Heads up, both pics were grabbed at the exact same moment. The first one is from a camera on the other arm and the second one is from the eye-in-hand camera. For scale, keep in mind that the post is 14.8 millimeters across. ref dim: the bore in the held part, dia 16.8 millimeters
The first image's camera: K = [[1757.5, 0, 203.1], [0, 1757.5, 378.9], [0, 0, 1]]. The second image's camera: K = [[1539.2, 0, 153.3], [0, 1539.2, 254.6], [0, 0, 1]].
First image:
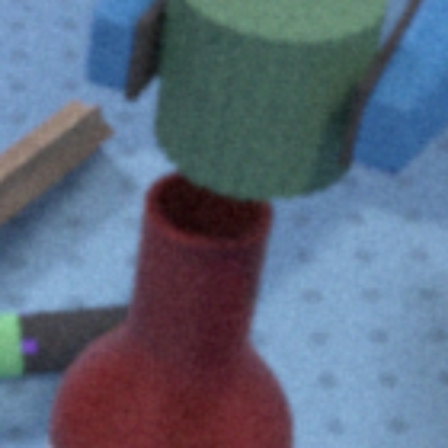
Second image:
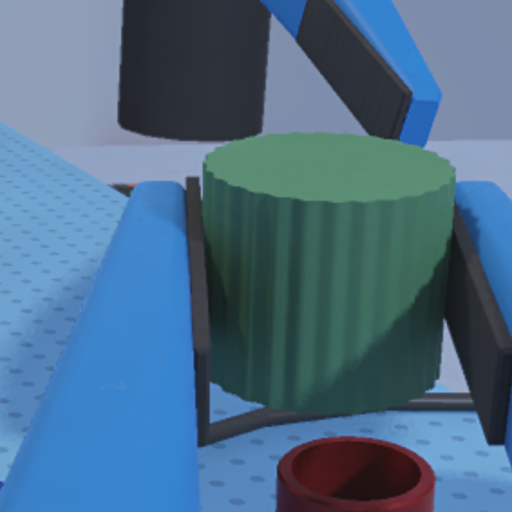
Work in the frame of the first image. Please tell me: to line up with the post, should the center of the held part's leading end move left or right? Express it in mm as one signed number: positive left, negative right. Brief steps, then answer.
Leading end at [254, 138], post at [209, 204]
Gap along the axis ≈ 10.6 mm
Pushed straight on, it lands at [240, 217]
Its miss has a component of 32.6 px right
Scale that way ≈ 8.96 px/mm
Offset = 32.6 / 8.96 = 3.6 mm
Answer: 3.6
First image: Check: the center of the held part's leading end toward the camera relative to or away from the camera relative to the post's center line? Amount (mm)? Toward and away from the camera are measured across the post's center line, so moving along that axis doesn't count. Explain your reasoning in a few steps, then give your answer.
The first image: leading end at [254, 138], post at [209, 204]
The second image: leading end at [318, 363], post at [355, 469]
Let g be the gap along the axis, d the offset away from the first image's camera, and s the offset to the right in the first image
s ≈ 3.6 mm
In the first image it looks 7.7 mm out along the axis: 0.8 g + 0.6 d - 0.01 s = 7.7
In the second image it looks 9.4 mm out along the axis: 0.89 g - 0.43 d - 0.16 s = 9.4
Solving: g = 10.6 mm, d = -1.2 mm
Answer: 1.2 mm toward
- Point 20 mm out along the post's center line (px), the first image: [234, 52]
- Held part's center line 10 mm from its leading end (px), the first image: [267, 59]
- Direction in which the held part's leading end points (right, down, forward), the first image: [-0.12, 0.73, 0.67]
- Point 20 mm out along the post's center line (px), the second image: [365, 268]
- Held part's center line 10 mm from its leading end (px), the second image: [323, 260]
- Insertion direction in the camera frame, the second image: [0.00, 0.94, 0.33]
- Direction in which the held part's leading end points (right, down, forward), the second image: [-0.01, 0.94, 0.33]
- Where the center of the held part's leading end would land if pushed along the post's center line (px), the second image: [314, 467]
